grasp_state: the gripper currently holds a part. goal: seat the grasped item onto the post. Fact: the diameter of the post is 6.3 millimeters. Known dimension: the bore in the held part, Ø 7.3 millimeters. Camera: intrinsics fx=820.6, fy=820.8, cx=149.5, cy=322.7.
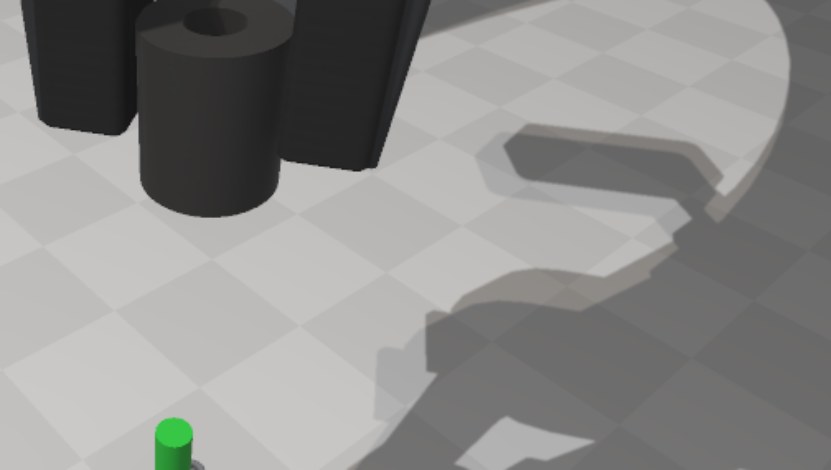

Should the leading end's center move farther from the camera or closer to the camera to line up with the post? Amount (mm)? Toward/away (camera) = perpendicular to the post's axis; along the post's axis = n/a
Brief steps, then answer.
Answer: Leading end at (208, 177), post at (174, 432)
Gap along the axis ≈ 49.4 mm
Pushed straight on, it lands at (193, 425)
Its miss has a component of 7.9 px farther from the camera
Scale that way ≈ 4.71 px/mm
Offset = 7.9 / 4.71 = 1.7 mm
Answer: Closer, 1.7 mm
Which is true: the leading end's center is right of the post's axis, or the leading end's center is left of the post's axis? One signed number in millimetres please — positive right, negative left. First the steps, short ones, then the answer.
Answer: Leading end at (208, 177), post at (174, 432)
Gap along the axis ≈ 49.4 mm
Pushed straight on, it lands at (193, 425)
Its miss has a component of 18.7 px right
Scale that way ≈ 5.99 px/mm
Offset = 18.7 / 5.99 = 3.1 mm
Answer: 3.1
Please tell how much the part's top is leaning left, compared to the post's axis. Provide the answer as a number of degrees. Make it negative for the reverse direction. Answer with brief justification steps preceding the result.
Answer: Leading end at (208, 177)
20 mm back along its center line: (215, 23)
If it were straight, that would be at (218, 23)
The difference has a component of 3.5 px left
At about 9.19 px/mm, that's 3.5 / 9.19 = 0.4 mm
Its top leans asin(0.4 / 20) = 1° that way, so its leading end points right
Answer: 1
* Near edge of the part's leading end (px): (207, 219)
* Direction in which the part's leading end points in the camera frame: [0.02, 0.72, 0.69]
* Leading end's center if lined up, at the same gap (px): (183, 184)
